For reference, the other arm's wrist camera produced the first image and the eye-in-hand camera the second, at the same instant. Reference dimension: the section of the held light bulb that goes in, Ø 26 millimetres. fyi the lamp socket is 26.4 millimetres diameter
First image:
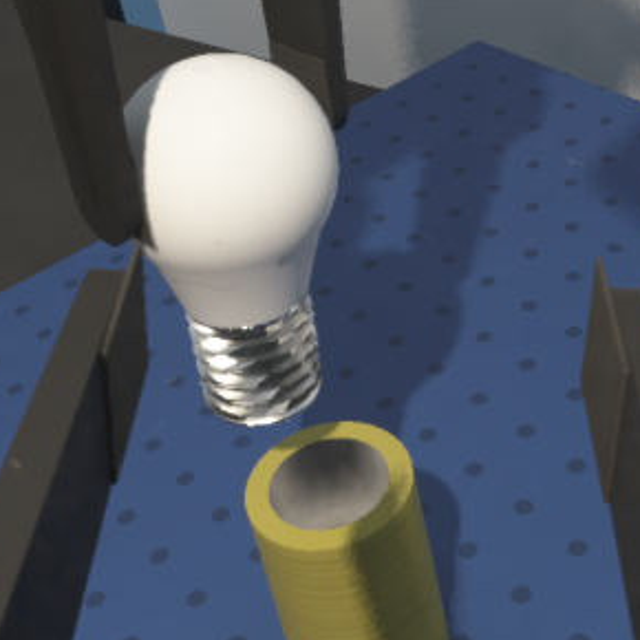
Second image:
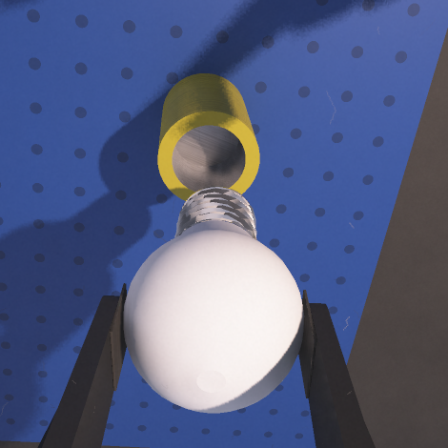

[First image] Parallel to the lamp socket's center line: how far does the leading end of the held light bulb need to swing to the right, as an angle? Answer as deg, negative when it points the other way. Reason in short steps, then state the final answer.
Leading end at (264, 389)
50 mm back along its center line: (226, 187)
If it were straight, that would be at (210, 194)
The difference has a component of 17.8 px to the right
At about 5.16 px/mm, that's 17.8 / 5.16 = 3.4 mm
Its rear end leans asin(3.4 / 50) = 4° that way, so its leading end points to the left
=> 4

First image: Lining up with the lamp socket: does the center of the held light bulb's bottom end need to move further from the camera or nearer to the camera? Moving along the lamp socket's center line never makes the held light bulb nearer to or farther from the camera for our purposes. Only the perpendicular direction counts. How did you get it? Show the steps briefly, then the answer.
The first image: leading end at (264, 389), lamp socket at (328, 482)
The second image: leading end at (216, 219), lamp socket at (208, 160)
Let g be the gap along the axis, d the offset away from the first image's camera, and s the offset to the right in the first image
s ≈ -8.1 mm
In the first image it looks 21.8 mm out along the axis: 0.72 g + 0.69 d + 0.01 s = 21.8
In the second image it looks 0.7 mm across the axis (right is positive): -0.59 d - 0.8 s = 0.7
Solving: g = 21.0 mm, d = 9.8 mm
=> Nearer

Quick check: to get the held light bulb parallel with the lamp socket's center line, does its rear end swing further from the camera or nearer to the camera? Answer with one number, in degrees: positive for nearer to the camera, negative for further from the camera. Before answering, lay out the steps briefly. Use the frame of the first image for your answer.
Leading end at (264, 389)
50 mm back along its center line: (226, 187)
If it were straight, that would be at (210, 194)
The difference has a component of 2.2 px further from the camera
At about 2.61 px/mm, that's 2.2 / 2.61 = 0.8 mm
Its rear end leans asin(0.8 / 50) = 1° that way, so its leading end points nearer to the camera
=> 1
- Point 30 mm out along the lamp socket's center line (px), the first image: (300, 375)
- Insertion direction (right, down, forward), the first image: [0.18, 0.87, 0.46]
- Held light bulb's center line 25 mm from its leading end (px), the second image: (215, 257)
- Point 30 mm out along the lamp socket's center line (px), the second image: (212, 197)
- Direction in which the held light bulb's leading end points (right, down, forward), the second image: [0.03, -0.45, 0.89]
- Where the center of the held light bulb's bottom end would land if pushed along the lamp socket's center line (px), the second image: (213, 192)
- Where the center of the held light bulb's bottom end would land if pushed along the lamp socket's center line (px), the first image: (284, 462)
